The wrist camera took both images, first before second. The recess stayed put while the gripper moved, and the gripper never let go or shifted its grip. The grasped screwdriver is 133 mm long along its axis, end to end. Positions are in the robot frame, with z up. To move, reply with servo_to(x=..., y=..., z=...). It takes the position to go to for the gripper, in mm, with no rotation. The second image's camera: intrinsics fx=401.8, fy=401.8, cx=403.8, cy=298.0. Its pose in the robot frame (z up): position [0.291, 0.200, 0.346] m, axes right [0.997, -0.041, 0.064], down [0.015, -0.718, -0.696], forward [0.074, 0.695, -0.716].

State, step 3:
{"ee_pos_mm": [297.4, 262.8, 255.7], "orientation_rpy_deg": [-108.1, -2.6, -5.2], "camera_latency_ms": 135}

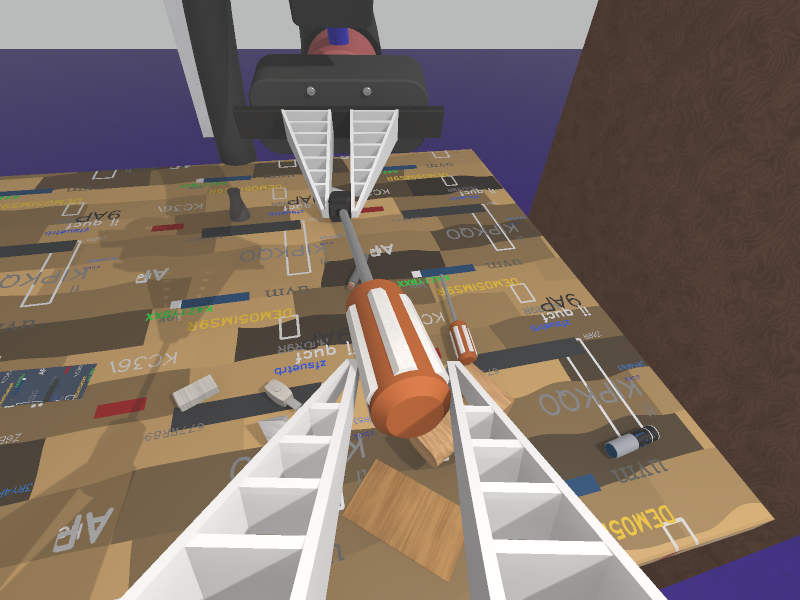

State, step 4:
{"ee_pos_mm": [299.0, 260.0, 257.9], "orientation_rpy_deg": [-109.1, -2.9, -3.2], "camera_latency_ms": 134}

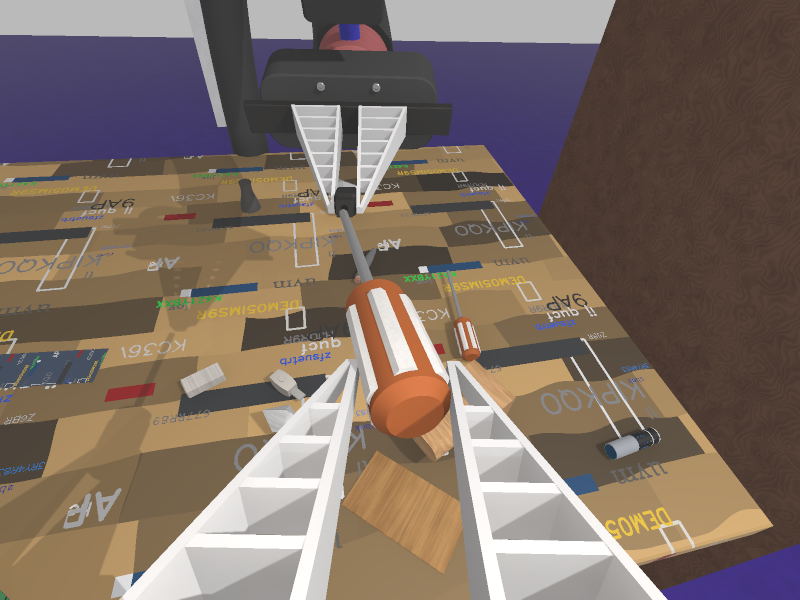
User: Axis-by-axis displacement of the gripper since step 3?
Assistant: [1.6, -2.8, 2.2]

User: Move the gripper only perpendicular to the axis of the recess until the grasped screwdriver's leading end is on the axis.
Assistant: servo_to(x=299.0, y=260.0, z=257.9)

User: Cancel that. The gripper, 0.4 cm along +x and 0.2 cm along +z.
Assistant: servo_to(x=303.0, y=260.0, z=259.9)
